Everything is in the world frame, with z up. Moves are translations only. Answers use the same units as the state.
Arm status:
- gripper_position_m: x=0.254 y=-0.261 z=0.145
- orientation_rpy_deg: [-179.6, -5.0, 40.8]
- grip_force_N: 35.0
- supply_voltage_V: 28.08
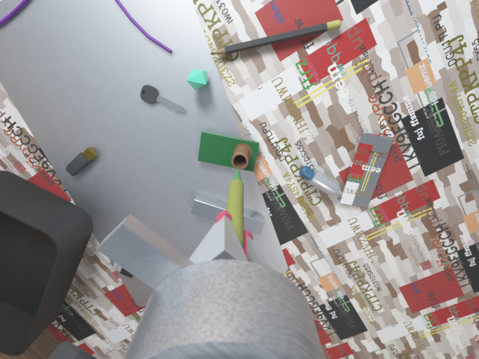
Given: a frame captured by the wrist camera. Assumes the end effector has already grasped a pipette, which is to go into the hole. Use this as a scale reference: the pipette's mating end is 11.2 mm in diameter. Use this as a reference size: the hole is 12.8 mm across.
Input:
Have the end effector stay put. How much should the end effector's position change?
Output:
x=0.000 y=0.000 z=0.000
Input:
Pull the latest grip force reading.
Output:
35.0 N
